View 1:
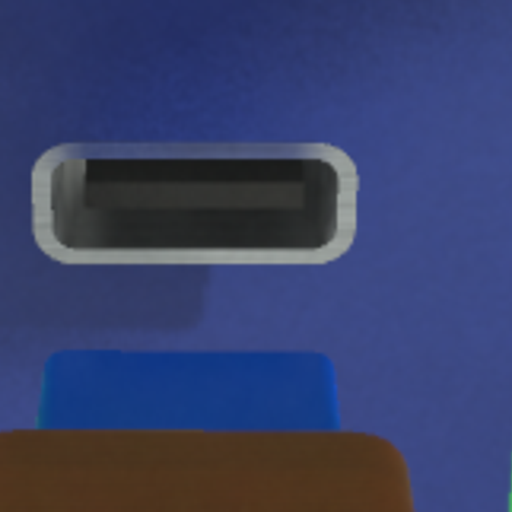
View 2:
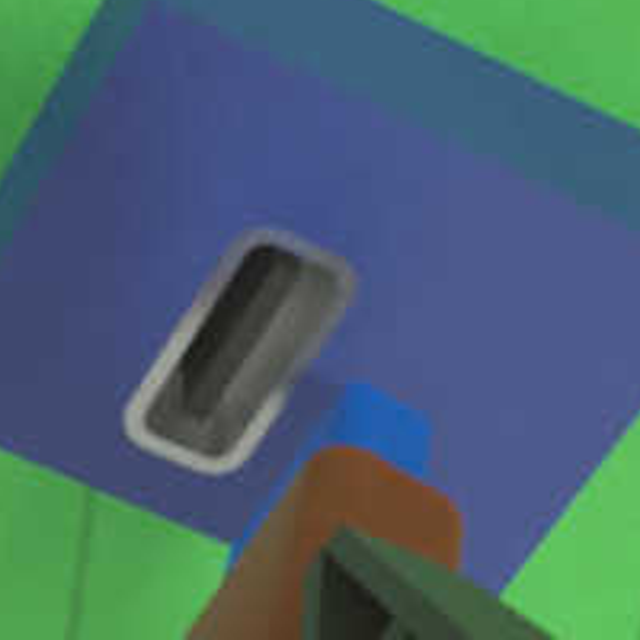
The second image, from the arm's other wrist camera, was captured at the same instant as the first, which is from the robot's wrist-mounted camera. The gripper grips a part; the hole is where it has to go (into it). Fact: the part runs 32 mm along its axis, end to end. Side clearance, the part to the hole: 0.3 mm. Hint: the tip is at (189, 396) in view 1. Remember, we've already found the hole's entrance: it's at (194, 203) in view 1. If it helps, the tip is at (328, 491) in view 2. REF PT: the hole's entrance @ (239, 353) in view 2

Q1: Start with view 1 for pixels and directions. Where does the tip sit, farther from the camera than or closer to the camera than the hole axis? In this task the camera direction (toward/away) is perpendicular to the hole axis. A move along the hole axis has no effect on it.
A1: Farther
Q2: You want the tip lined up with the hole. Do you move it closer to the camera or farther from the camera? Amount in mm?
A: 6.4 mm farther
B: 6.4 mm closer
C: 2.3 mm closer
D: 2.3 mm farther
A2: B
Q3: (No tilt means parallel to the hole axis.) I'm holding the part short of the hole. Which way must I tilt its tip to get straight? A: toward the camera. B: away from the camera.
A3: A
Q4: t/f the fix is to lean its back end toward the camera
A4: false
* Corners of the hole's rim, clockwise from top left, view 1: (50, 158), (339, 158), (335, 248), (52, 248)
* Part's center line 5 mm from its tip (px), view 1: (188, 448)
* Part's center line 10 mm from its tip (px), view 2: (304, 604)
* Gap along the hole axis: 8.9 mm
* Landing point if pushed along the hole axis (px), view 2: (324, 395)
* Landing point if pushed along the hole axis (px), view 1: (188, 291)
